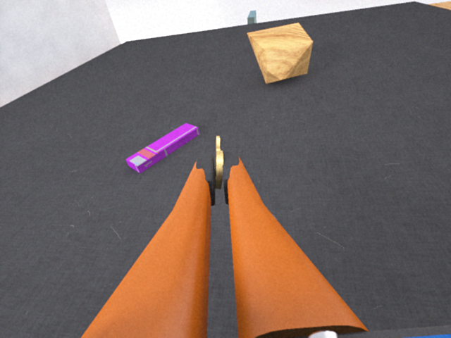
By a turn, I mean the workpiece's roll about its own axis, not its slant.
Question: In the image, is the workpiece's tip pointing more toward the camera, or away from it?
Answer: away
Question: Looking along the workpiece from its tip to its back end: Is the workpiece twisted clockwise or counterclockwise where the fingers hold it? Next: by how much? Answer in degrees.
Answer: 9° counterclockwise
